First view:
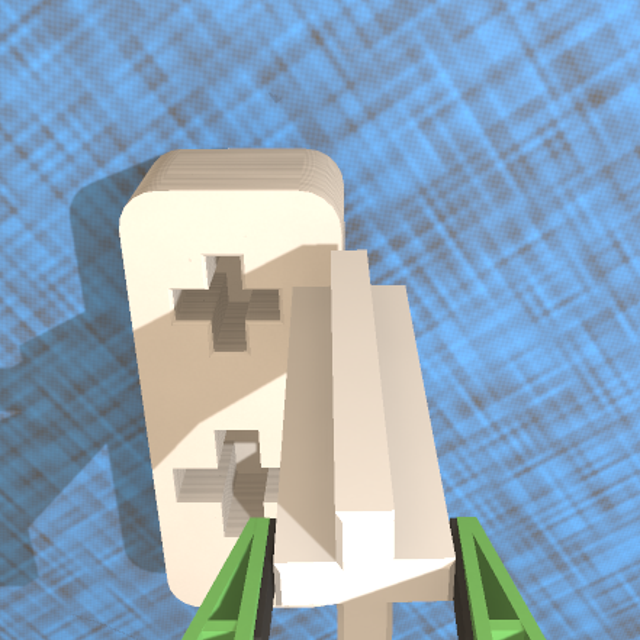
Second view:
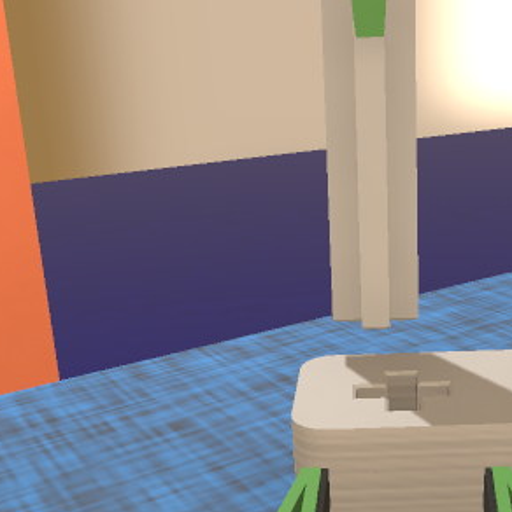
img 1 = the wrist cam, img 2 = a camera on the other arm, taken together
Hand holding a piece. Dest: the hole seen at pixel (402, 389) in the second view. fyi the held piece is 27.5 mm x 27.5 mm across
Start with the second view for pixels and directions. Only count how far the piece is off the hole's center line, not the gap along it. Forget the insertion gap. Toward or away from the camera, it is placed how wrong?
Too far away from the camera

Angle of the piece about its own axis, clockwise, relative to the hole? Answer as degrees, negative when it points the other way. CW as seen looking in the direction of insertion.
0

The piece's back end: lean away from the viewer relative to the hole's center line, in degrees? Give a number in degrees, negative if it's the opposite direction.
2

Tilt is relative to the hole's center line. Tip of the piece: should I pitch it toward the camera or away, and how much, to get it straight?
Away, 2°

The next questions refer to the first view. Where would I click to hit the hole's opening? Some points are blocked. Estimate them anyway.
(226, 306)

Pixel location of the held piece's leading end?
(349, 300)

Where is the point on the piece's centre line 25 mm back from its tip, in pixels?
(351, 348)

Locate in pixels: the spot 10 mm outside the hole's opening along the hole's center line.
(221, 324)

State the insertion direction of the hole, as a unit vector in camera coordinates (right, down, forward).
[0.00, -0.48, 0.88]

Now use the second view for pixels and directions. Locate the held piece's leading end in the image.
(375, 317)

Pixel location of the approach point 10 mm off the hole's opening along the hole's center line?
(402, 358)

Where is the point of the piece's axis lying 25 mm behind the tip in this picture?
(373, 243)

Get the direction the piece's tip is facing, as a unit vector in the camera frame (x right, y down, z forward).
[0.01, 0.96, 0.28]

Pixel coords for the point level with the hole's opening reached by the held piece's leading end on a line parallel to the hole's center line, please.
(376, 351)

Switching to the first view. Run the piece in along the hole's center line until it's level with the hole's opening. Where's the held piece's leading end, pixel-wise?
(349, 280)

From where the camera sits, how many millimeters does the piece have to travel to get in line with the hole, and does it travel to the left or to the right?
30.5 mm, to the left

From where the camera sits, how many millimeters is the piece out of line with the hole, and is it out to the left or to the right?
30.5 mm, to the right
